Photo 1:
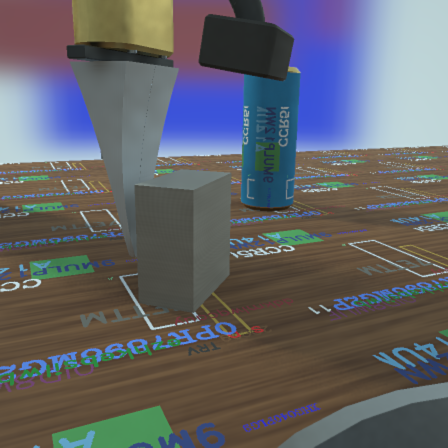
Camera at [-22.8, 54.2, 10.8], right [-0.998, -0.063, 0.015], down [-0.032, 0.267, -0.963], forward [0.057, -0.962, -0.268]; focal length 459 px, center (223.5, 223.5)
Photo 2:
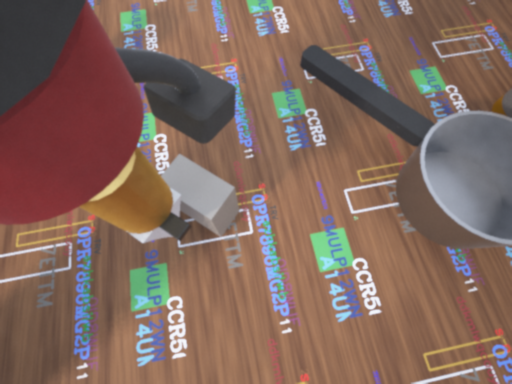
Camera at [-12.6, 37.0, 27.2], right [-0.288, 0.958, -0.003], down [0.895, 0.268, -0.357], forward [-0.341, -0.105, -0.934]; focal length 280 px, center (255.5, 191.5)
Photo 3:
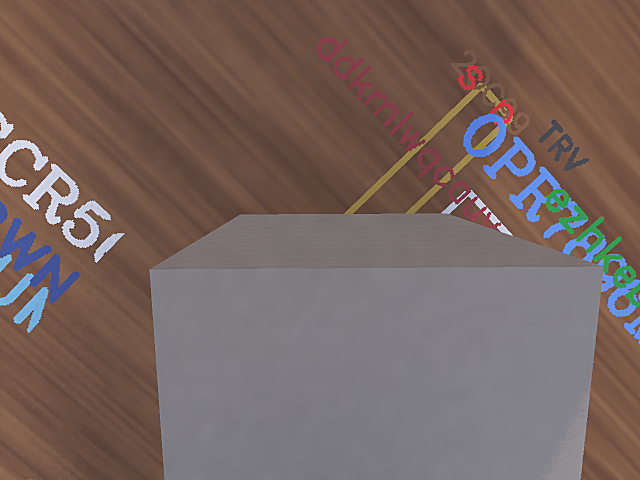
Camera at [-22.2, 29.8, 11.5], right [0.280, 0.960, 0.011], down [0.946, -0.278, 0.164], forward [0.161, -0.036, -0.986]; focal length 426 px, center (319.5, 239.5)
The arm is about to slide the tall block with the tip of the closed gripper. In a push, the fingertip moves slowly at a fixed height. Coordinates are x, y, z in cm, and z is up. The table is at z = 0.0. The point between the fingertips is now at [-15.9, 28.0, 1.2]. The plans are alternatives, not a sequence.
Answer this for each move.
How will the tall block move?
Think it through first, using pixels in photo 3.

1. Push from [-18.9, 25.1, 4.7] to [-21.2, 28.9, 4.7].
Center of mass: [353, 308]
Path: [114, 428] to [279, 247]
Looking along the push, its line passes 2.0 cm left of the center of mass.
Pushing on the left turns it clockwise.
Answer: It slides, and turns clockwise by about 25° (seen from above).

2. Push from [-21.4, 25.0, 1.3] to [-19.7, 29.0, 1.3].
Center of mass: [353, 308]
Path: [134, 256] to [314, 278]
The line of the push goes through the center of mass.
That leaves almost no lever to turn it.
Answer: It slides along with almost no turn.

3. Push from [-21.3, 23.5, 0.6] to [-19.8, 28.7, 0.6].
Center of mass: [353, 308]
Path: [96, 271] to [302, 270]
Looking along the push, its line passes 0.2 cm left of the center of mass.
That leaves almost no lever to turn it.
Answer: It slides along with almost no turn.
